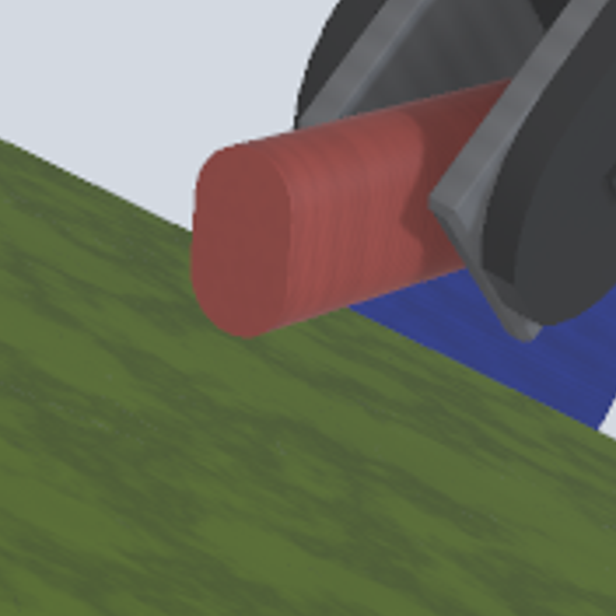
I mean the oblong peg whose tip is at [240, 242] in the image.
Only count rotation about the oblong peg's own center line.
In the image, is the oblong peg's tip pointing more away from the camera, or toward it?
Toward

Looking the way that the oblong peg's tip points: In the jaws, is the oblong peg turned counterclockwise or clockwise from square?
Clockwise
